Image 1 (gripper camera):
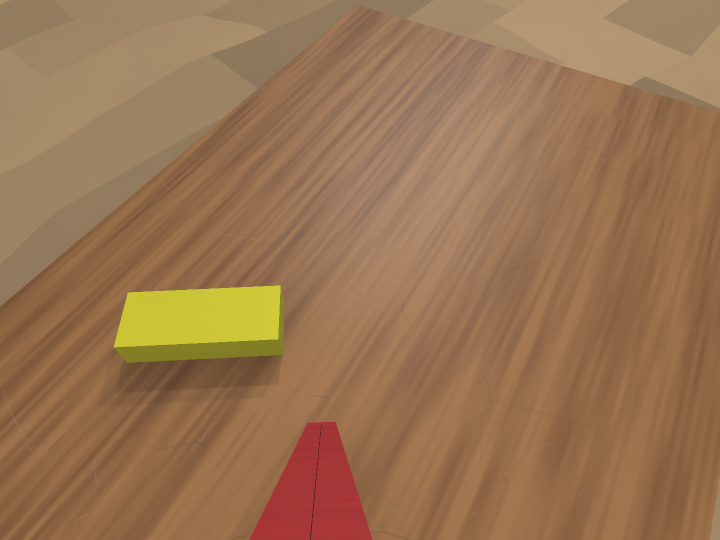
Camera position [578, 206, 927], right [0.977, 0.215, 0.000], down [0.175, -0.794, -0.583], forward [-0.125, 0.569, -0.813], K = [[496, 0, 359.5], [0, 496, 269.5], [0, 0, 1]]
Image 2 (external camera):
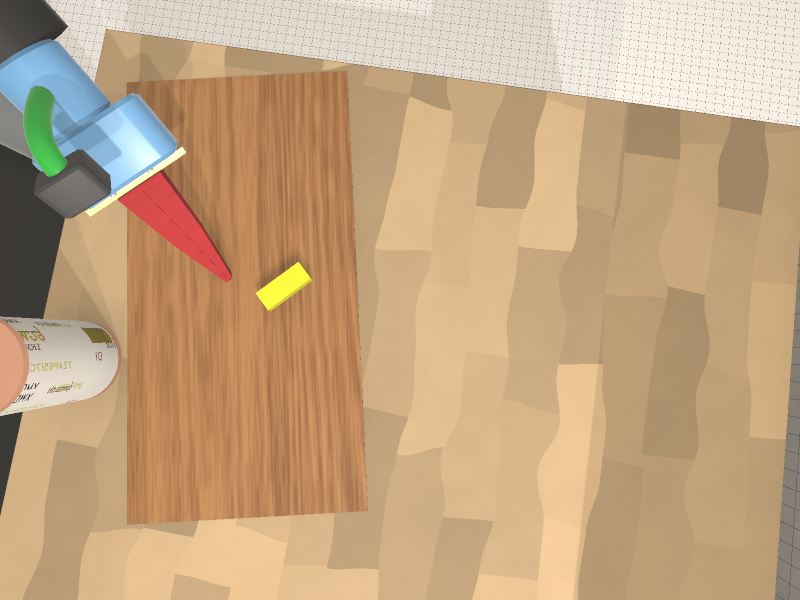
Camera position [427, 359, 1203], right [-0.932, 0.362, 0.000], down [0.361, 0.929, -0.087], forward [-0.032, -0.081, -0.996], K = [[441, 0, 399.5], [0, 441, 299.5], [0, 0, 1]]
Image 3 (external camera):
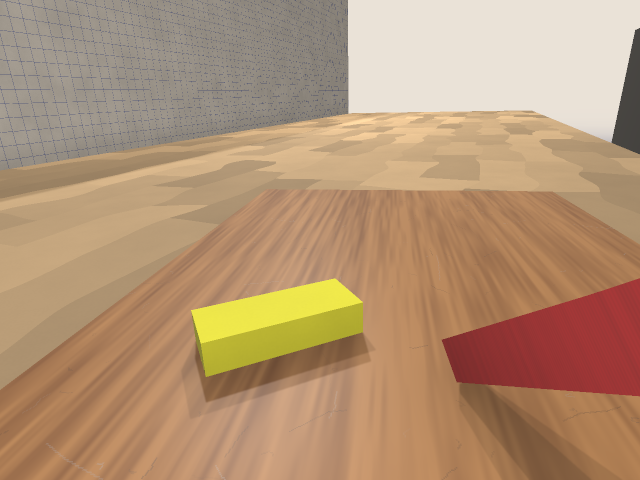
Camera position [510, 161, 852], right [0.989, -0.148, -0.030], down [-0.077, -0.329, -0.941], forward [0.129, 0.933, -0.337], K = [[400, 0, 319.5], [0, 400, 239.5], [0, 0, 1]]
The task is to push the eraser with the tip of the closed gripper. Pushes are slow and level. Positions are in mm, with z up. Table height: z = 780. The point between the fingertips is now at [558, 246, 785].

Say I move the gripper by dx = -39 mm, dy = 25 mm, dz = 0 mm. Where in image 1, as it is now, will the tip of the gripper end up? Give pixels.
[225, 333]

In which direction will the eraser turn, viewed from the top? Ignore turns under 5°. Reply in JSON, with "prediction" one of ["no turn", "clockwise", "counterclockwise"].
{"prediction": "counterclockwise"}
